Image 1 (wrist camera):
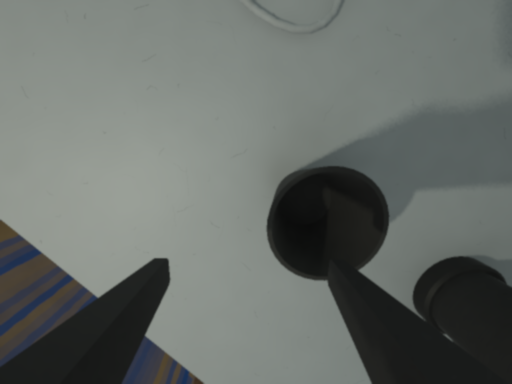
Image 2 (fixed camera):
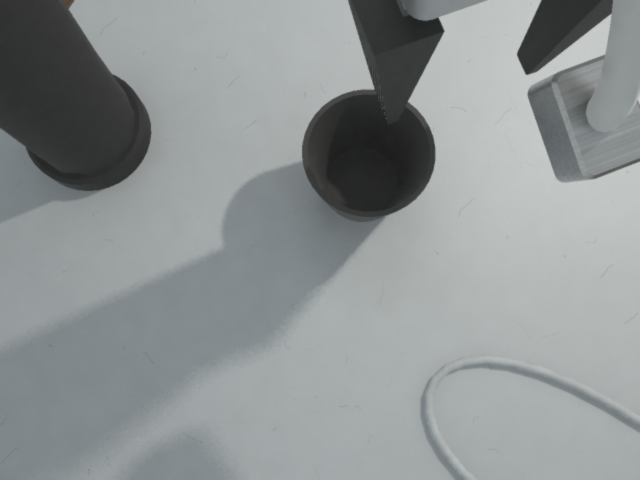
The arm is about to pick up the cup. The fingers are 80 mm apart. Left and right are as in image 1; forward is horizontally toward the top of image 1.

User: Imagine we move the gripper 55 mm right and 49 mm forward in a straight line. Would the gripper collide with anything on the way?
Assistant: No.
